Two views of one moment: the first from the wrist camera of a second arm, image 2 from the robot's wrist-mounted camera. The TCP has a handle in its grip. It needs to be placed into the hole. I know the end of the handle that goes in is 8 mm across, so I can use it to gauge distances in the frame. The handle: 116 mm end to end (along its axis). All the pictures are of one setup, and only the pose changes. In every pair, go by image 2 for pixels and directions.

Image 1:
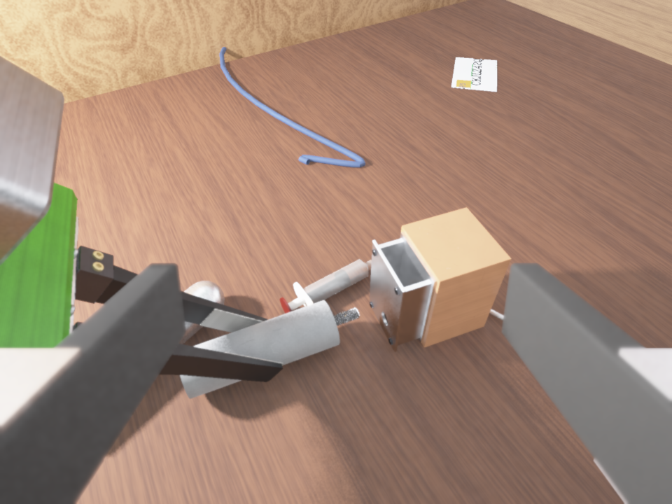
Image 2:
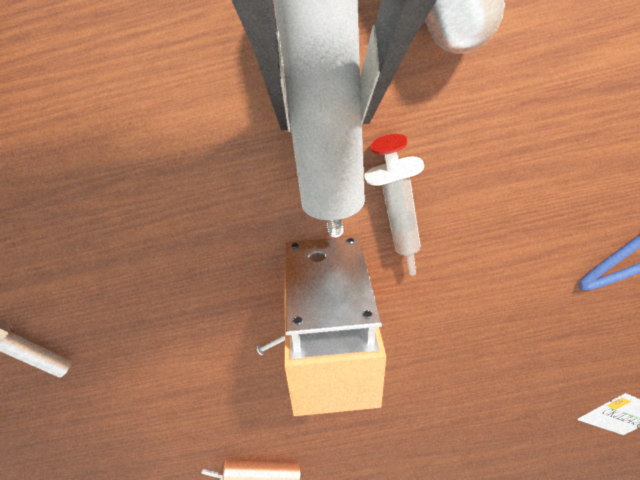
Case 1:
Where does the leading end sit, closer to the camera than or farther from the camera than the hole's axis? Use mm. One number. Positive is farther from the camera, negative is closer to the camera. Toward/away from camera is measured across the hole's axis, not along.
0.2
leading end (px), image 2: x=335, y=232

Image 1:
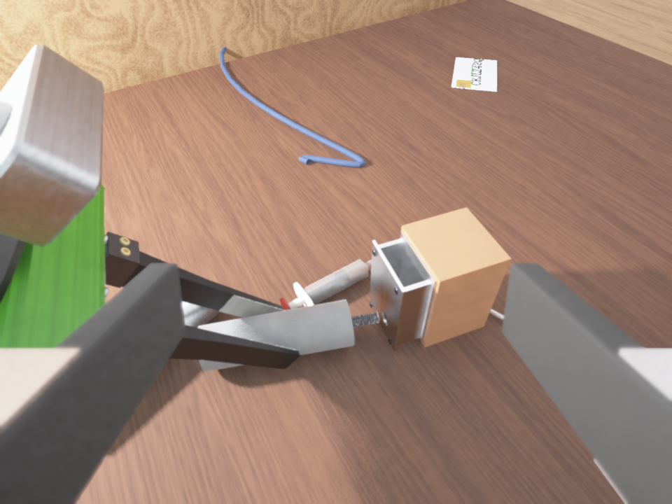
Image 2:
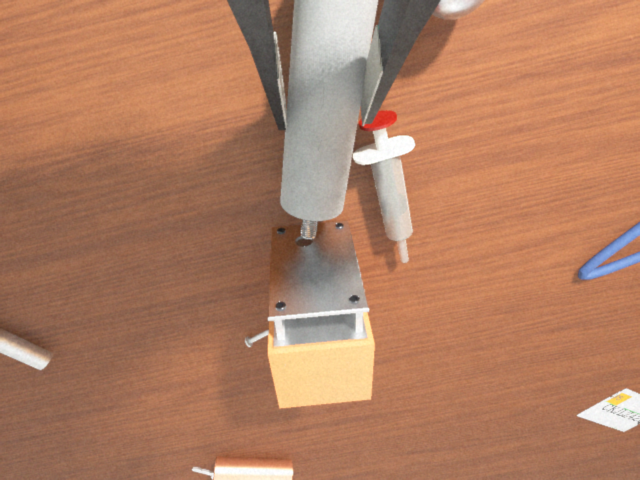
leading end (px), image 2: x=308, y=234

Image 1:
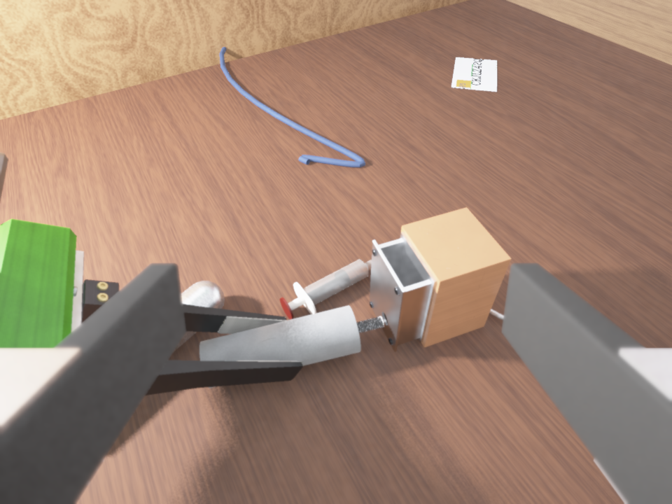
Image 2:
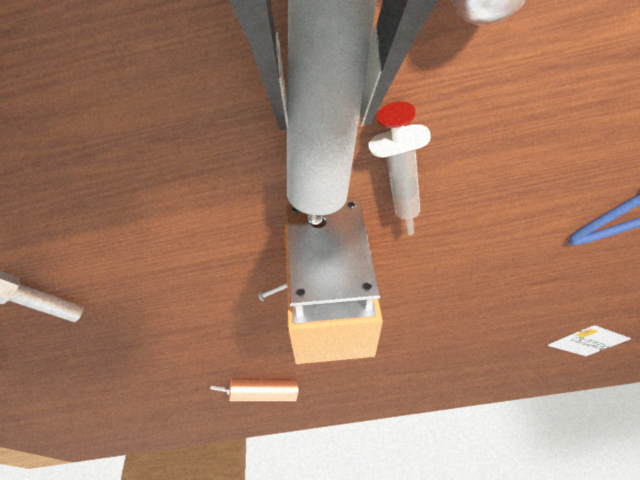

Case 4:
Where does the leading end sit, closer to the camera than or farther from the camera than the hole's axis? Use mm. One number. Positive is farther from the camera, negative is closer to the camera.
-0.1
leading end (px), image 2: x=315, y=218

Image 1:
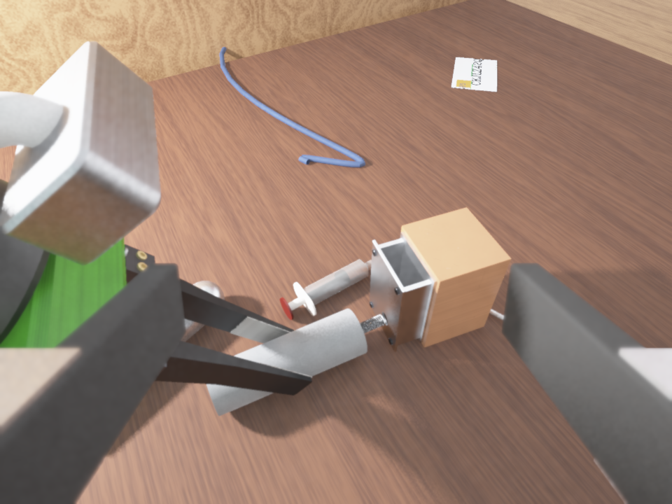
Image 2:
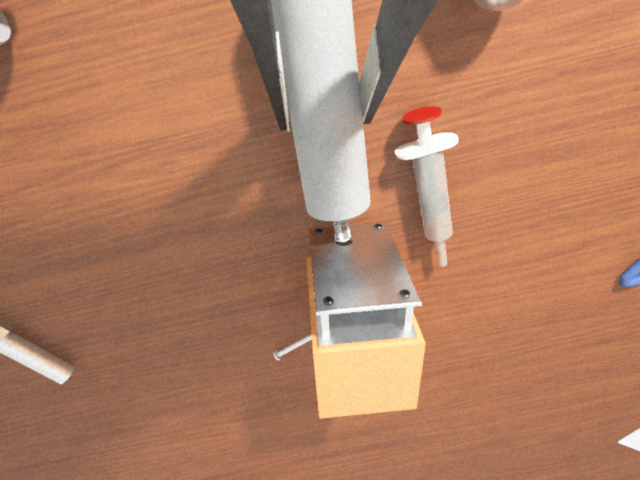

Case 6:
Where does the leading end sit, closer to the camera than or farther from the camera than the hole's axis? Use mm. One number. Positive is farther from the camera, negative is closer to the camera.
-0.3
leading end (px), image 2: x=342, y=237
